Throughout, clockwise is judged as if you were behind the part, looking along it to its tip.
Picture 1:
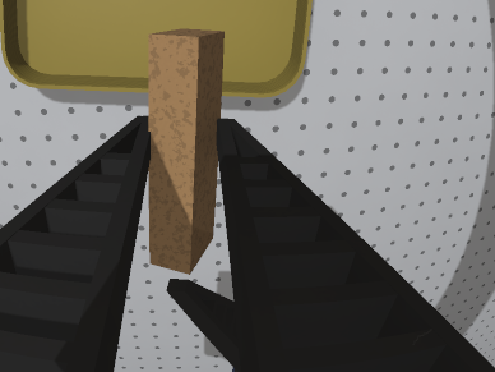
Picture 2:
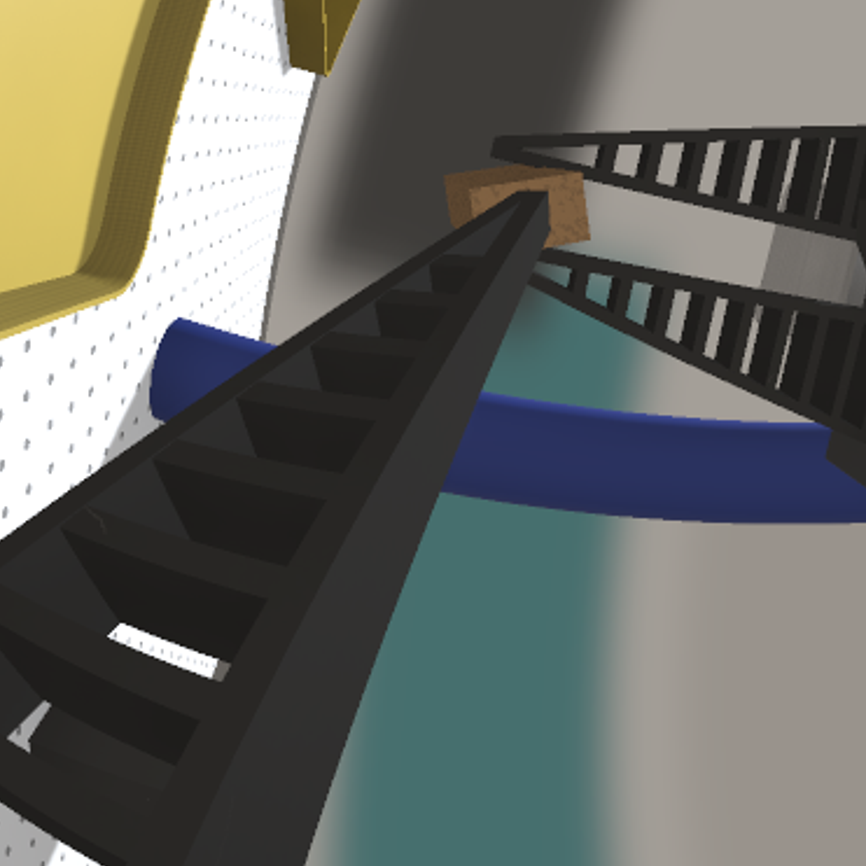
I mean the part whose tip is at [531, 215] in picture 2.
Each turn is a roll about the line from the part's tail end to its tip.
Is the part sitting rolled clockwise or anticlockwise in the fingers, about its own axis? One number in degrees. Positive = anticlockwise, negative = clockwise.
-21
